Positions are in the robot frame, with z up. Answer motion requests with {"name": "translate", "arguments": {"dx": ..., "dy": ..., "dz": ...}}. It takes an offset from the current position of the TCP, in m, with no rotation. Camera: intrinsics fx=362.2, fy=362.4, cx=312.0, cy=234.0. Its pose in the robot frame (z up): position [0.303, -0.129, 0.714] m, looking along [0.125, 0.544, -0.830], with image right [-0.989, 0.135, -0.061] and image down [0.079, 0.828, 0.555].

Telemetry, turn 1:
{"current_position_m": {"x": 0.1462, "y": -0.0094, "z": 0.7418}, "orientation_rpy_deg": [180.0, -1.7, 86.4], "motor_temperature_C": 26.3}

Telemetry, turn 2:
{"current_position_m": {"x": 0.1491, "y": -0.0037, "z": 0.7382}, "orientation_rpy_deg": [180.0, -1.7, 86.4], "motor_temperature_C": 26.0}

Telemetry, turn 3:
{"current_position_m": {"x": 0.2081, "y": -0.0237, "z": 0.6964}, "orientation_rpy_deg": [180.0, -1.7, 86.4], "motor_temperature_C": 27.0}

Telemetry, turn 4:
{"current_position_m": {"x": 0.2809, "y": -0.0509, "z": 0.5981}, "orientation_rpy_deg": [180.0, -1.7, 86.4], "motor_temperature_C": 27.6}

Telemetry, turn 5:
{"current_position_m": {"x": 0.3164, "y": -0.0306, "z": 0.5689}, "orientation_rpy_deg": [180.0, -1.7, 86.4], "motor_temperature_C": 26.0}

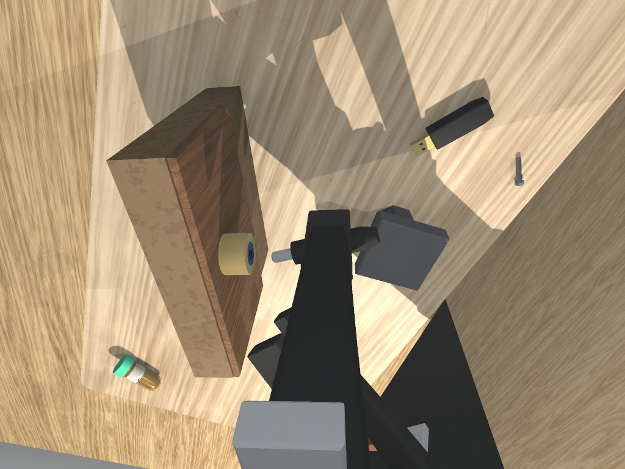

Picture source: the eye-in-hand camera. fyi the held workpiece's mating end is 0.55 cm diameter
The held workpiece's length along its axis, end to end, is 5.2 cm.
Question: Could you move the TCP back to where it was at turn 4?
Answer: {"name": "translate", "arguments": {"dx": -0.0355, "dy": -0.0203, "dz": 0.0292}}
